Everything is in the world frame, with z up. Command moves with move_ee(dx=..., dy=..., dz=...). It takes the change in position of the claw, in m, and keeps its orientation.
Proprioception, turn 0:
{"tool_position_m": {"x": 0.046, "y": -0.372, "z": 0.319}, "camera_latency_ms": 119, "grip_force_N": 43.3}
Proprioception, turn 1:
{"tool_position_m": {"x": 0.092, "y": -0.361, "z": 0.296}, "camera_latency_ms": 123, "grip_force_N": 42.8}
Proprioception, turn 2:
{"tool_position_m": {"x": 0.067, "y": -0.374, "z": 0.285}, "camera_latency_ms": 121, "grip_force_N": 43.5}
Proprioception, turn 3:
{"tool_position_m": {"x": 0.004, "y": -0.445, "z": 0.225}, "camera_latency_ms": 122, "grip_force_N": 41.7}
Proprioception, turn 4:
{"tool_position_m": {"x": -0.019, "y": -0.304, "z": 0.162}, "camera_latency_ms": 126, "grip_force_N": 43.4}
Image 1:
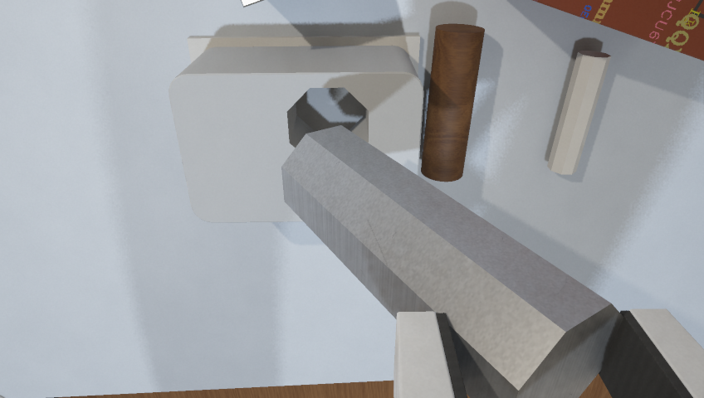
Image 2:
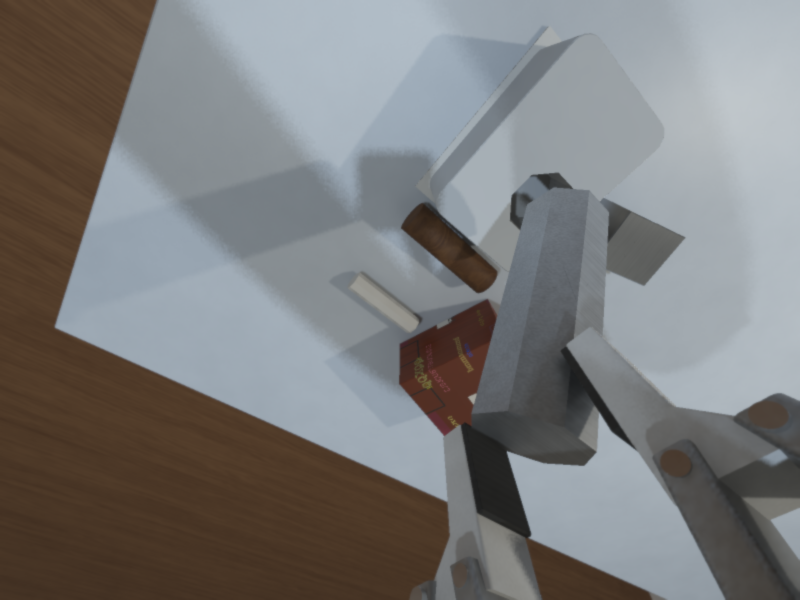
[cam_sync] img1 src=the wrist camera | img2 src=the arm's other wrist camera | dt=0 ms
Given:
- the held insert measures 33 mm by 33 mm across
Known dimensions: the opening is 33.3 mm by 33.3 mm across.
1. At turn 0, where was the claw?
{"x": 0.046, "y": -0.372, "z": 0.319}

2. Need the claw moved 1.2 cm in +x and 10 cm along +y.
move_ee(dx=0.012, dy=0.100, dz=0.000)
